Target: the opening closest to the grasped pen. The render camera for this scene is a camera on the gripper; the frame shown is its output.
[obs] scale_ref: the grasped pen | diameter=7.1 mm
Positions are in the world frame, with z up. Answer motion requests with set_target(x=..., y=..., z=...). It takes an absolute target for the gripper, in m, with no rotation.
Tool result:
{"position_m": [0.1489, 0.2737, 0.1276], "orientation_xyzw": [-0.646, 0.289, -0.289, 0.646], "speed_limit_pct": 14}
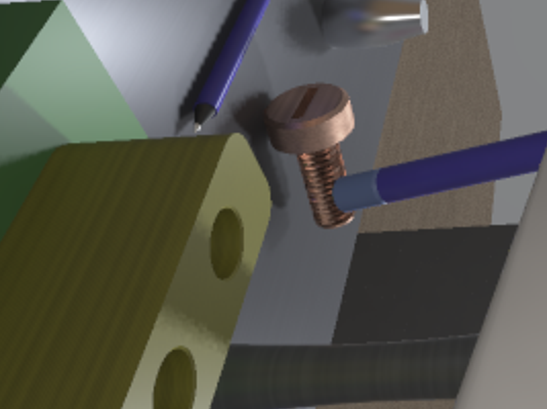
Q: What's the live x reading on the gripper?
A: 0.1489
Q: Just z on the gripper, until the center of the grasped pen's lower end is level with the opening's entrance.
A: set_target(x=0.1489, y=0.2737, z=0.1063)
